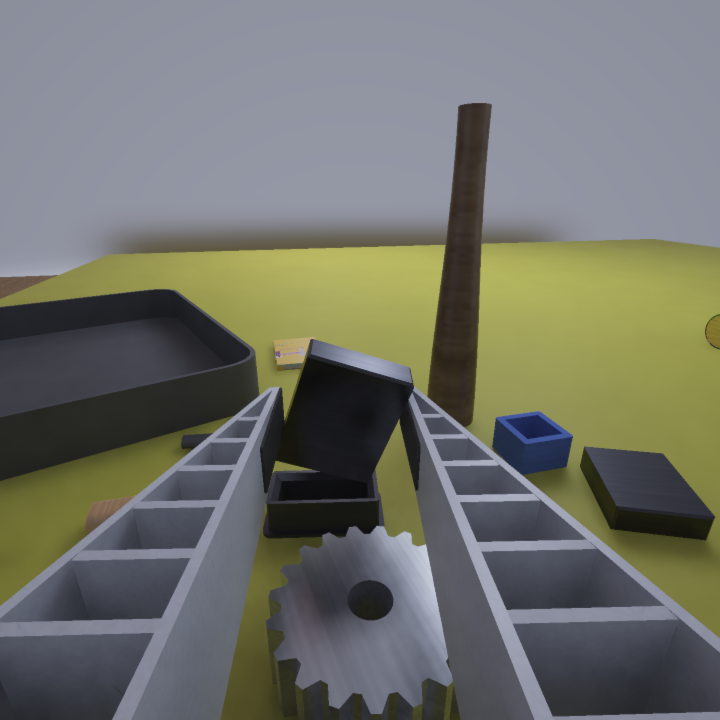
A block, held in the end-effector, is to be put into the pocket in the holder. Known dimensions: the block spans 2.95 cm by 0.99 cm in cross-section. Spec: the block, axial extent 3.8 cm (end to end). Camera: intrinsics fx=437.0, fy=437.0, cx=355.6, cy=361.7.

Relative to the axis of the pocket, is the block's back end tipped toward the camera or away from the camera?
toward
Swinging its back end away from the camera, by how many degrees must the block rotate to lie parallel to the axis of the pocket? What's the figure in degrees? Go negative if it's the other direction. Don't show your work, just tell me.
10
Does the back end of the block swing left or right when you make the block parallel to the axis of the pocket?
left
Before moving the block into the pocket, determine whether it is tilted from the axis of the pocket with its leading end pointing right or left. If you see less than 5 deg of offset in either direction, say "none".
left
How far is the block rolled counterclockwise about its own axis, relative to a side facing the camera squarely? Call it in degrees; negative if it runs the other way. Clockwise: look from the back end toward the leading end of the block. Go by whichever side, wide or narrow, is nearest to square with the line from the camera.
11
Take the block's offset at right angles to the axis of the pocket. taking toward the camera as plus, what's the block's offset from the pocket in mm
+11.7 mm
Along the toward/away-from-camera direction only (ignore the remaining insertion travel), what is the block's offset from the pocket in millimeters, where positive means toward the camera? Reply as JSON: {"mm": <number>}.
{"mm": 11.7}
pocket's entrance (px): [323, 485]
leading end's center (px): [322, 462]
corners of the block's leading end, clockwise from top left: [280, 442], [364, 463], [364, 482], [276, 460]
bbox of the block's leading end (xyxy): [276, 442, 364, 482]
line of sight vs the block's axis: 48 deg
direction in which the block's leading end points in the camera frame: [-0.32, 0.82, 0.48]
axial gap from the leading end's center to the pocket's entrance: 17.5 mm
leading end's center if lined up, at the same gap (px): [321, 442]
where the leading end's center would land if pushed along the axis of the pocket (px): [324, 507]
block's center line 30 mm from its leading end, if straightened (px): [318, 373]
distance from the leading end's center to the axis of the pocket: 11.7 mm
